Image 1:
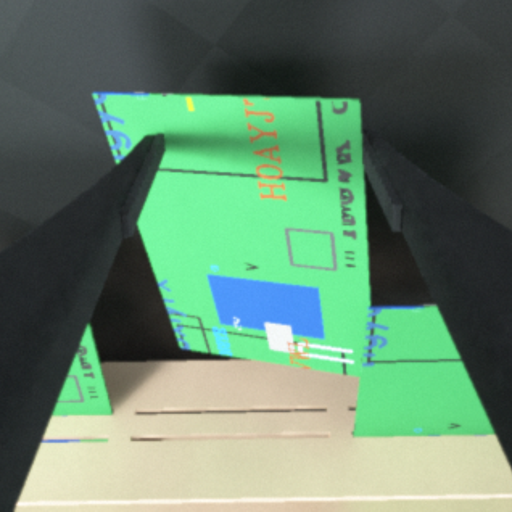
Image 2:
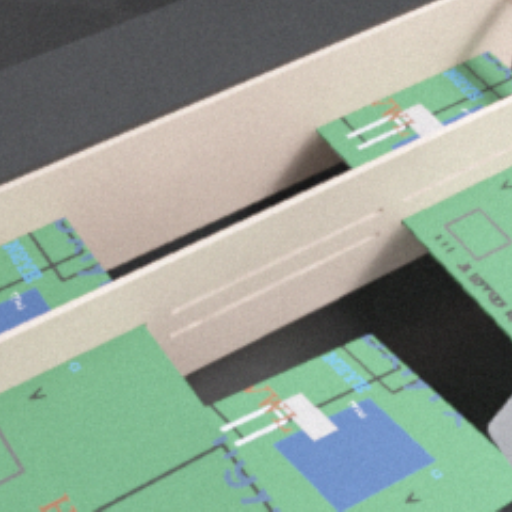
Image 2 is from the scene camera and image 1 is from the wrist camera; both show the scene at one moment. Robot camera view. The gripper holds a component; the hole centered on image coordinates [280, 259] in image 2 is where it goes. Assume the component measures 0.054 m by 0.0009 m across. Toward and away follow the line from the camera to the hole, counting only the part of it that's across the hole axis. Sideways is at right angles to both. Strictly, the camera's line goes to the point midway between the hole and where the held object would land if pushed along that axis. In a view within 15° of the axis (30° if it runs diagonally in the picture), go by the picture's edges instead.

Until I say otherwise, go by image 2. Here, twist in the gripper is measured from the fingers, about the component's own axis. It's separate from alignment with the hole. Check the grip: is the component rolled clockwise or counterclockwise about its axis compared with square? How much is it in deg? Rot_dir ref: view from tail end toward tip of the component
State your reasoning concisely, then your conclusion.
Across its tip, its midline runs from (187, 416) to (364, 337)
Square in the fingers, that would run from (183, 440) to (370, 314)
So it's rolled about 16° clockwise
=> 16° clockwise
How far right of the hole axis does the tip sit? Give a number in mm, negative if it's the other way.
-15.3
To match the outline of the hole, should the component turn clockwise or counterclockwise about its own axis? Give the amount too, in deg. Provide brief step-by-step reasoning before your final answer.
Across its tip, its midline runs from (187, 416) to (364, 337)
Matched to the hole, that would run from (183, 440) to (370, 314)
So it's rolled about 16° clockwise
=> 16° counterclockwise
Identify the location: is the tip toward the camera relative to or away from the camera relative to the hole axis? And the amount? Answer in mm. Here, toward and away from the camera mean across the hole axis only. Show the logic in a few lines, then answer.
Image 2: tip at (280, 374), hole at (280, 259)
Image 1: tip at (273, 361), hole at (230, 436)
Let g be the gap along the axis, d the offset away from image 2's camera, and s the offset to the right in image 2
s ≈ -15.3 mm
In image 2 it looks 17.9 mm out along the axis: 0.86 g + 0.51 d + 0.01 s = 17.9
In image 1 it looks 16.7 mm out along the axis: 0.5 g + 0.81 d - 0.29 s = 16.7
Solving: g = 19.0 mm, d = 3.4 mm
=> 3.4 mm away
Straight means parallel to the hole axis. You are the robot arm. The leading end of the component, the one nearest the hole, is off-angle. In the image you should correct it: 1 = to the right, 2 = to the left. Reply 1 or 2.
1
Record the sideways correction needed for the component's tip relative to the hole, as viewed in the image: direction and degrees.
Right, 7°
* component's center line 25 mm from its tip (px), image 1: (260, 302)
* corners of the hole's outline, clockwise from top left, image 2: (174, 308), (380, 208), (379, 213), (173, 313)
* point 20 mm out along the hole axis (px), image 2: (334, 323)
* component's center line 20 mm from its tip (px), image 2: (345, 438)
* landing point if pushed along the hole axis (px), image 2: (230, 311)
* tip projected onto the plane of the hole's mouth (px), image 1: (273, 403)
